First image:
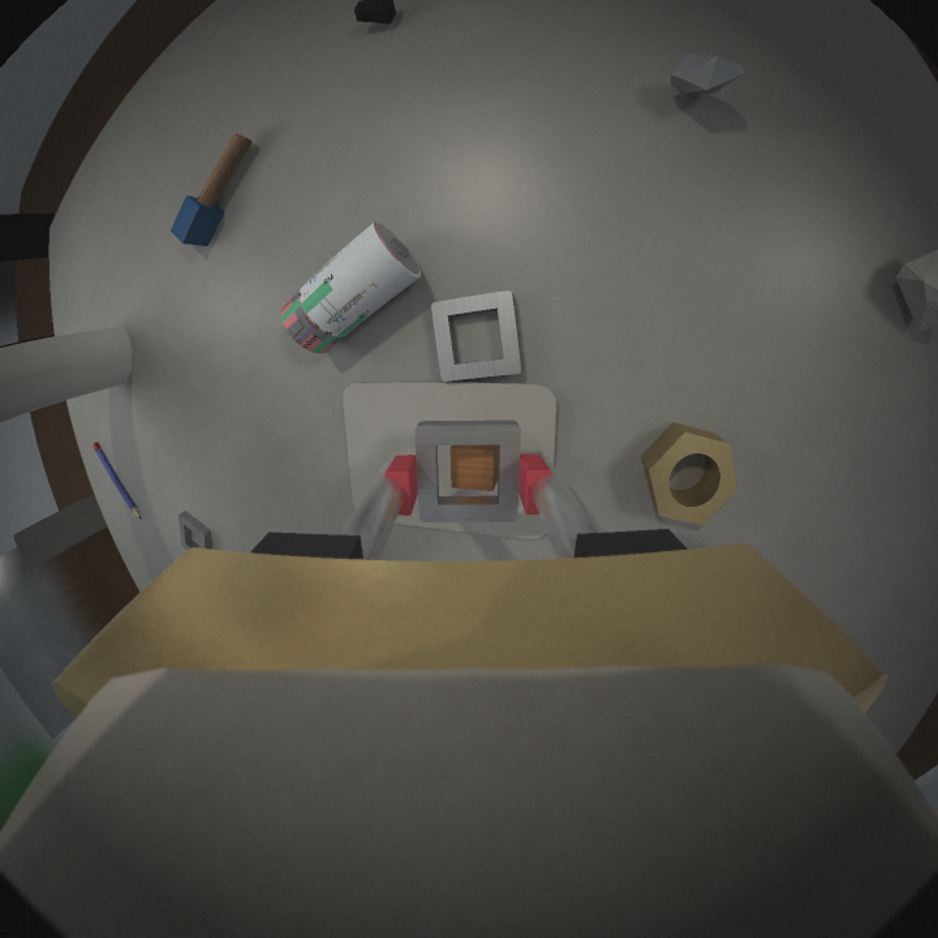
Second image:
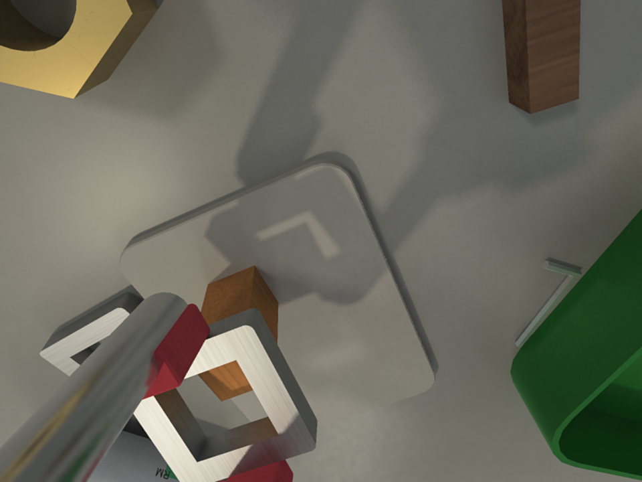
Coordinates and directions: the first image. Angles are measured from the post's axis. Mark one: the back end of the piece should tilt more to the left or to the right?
left
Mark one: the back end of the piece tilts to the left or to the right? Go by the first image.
right
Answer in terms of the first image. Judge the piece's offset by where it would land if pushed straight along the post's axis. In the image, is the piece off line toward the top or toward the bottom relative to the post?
Toward the top
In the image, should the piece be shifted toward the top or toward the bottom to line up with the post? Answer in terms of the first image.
Toward the bottom
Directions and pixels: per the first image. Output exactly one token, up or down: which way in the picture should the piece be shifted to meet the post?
down
